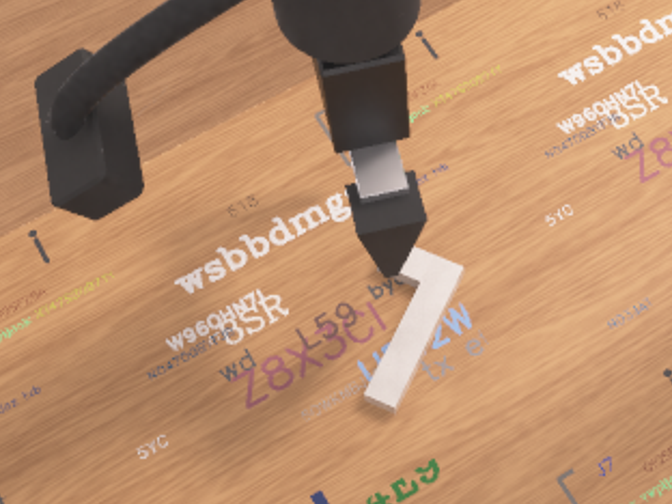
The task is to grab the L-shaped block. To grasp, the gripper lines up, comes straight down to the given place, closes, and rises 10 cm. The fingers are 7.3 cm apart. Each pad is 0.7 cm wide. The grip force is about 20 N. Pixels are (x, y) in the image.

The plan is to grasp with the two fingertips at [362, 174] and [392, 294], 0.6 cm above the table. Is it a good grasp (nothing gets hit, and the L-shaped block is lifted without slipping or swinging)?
No
